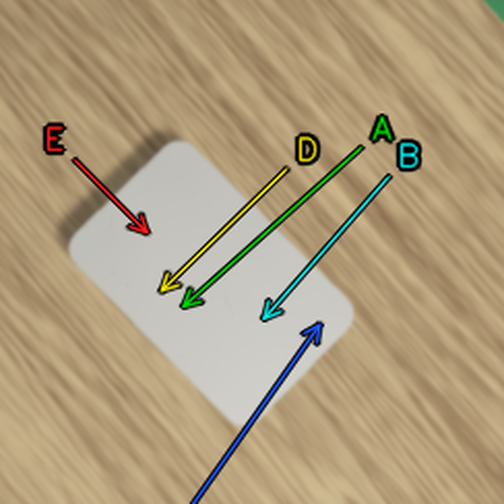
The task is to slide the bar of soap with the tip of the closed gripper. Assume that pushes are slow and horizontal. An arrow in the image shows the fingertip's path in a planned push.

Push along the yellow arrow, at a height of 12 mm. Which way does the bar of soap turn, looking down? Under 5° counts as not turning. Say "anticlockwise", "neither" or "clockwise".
anticlockwise
